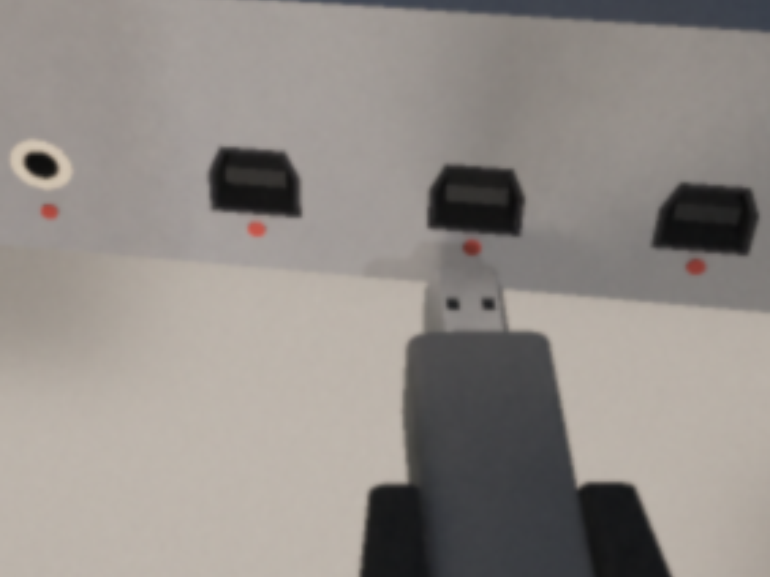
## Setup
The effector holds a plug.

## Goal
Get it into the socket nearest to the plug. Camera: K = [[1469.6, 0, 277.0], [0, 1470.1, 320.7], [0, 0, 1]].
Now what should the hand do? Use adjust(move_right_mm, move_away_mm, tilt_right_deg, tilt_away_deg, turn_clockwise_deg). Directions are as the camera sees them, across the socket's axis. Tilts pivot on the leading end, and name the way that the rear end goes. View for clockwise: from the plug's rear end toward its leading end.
adjust(0.4, -6.0, -9, 4, -1)
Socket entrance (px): (476, 200)
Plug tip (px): (462, 292)
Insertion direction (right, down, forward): [0.16, -0.72, 0.67]
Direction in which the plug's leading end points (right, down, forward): [0.00, -0.69, 0.73]
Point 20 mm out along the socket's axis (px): (462, 341)
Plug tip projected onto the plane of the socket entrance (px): (468, 241)
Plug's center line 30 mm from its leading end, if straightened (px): (438, 529)
